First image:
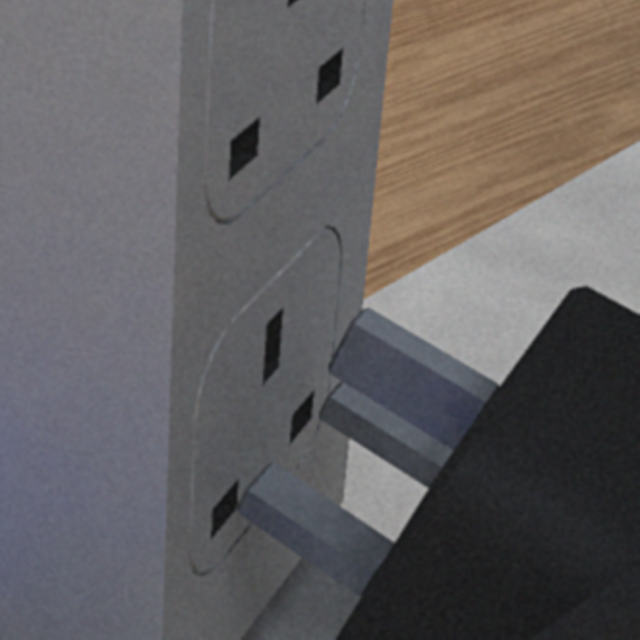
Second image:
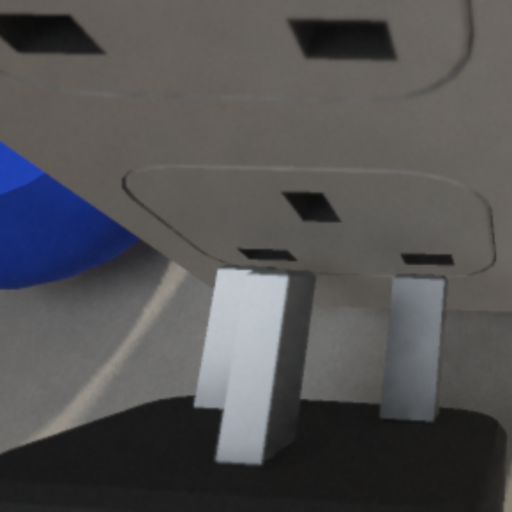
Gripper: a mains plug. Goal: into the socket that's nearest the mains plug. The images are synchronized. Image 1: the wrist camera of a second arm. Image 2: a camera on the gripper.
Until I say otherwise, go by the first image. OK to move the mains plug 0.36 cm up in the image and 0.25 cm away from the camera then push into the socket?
Not yet. That move goes the wrong way. Swing the mains plug's rear end 14.5° up in the image and 9.7° toward the camera, pivoting on its tip. Move the mains plug 0.36 cm down in the image and 0.25 cm away from the camera. Then slide it straight in.
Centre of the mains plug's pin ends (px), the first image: (321, 383)
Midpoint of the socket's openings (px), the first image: (269, 398)
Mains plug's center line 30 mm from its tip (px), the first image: (569, 538)
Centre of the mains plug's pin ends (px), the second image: (309, 270)
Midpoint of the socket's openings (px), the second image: (329, 231)
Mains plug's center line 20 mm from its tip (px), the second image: (282, 472)
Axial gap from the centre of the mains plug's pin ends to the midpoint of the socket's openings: 0.61 cm
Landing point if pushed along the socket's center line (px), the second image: (321, 218)
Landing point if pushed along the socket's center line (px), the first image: (271, 367)
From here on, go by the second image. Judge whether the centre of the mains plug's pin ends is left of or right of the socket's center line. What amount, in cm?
Left, 0.13 cm
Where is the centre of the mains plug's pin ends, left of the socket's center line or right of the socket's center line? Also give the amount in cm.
Left, 0.13 cm
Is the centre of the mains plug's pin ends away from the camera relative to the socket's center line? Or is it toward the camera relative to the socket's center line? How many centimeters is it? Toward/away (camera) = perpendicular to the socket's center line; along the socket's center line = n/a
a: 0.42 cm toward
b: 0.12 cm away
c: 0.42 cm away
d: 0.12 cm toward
a
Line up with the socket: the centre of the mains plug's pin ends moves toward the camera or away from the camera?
Away
